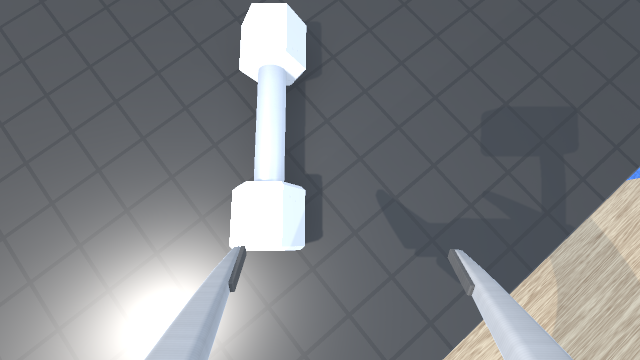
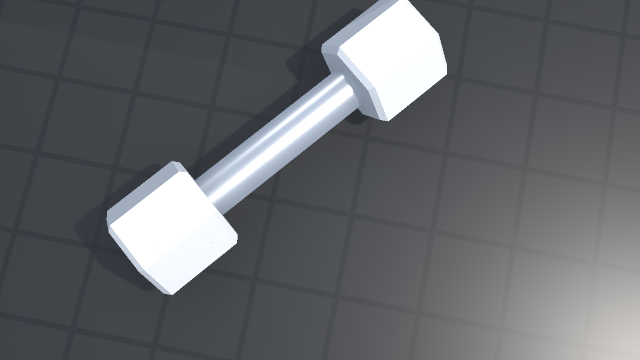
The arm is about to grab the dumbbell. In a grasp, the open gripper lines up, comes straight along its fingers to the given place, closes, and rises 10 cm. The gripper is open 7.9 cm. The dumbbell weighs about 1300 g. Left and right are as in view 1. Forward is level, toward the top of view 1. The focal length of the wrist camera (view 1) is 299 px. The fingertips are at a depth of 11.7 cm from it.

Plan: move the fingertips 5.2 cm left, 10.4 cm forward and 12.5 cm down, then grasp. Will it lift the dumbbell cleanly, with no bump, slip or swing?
Yes
